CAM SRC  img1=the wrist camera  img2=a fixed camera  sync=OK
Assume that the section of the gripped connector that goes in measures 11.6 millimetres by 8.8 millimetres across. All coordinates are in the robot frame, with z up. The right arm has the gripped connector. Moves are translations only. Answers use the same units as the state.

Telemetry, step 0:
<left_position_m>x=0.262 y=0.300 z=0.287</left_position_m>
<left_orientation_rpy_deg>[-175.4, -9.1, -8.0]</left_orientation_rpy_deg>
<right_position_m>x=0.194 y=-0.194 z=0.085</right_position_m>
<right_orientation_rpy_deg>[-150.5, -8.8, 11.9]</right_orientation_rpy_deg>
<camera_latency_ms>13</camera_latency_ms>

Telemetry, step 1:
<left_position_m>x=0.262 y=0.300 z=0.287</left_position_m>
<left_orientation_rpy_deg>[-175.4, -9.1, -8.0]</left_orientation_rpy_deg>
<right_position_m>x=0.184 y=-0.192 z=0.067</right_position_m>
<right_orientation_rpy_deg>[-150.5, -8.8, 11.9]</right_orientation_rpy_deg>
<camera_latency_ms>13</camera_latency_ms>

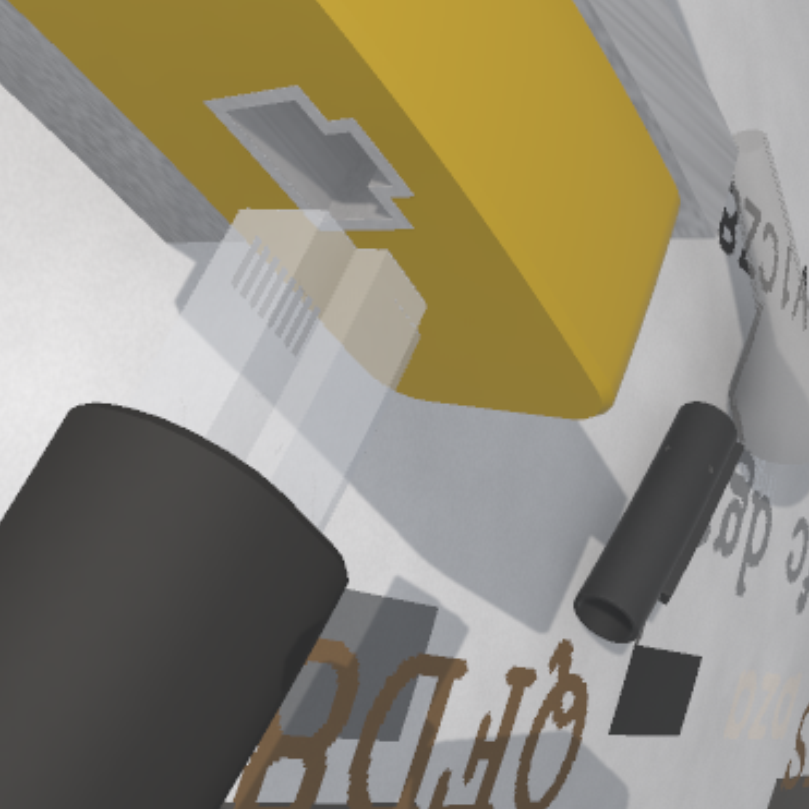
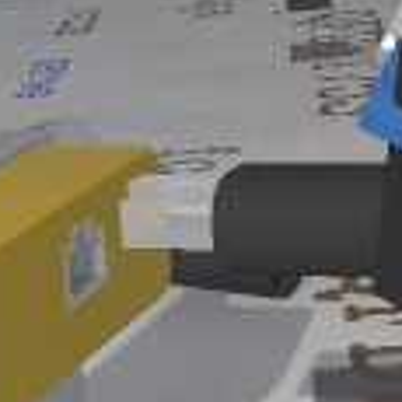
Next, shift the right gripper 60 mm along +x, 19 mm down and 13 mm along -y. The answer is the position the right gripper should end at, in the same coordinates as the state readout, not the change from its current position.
x=0.244 y=-0.205 z=0.048
